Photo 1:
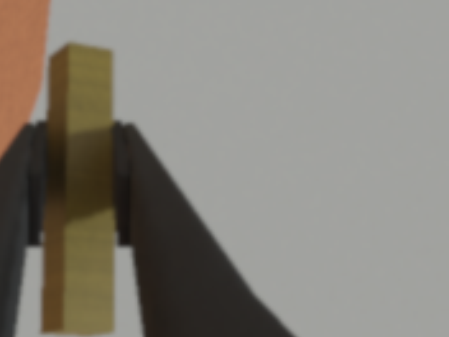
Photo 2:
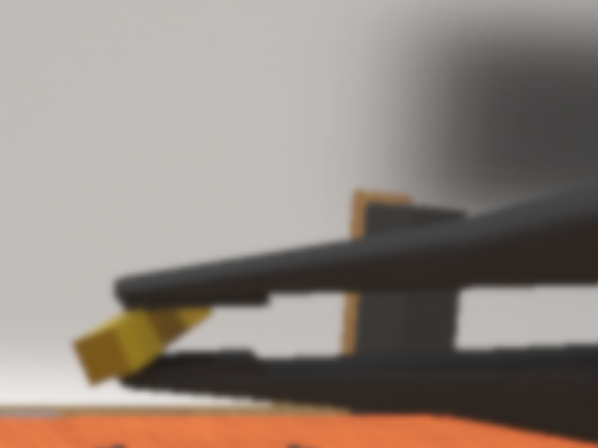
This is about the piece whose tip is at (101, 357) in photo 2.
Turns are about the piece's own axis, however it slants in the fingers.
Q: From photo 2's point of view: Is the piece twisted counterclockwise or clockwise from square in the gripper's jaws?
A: counterclockwise

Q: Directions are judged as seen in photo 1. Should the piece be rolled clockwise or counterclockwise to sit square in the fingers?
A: counterclockwise

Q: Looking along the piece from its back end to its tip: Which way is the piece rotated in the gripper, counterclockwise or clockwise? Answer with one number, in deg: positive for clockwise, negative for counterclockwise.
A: 26

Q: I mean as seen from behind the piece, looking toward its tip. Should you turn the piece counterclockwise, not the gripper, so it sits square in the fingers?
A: yes
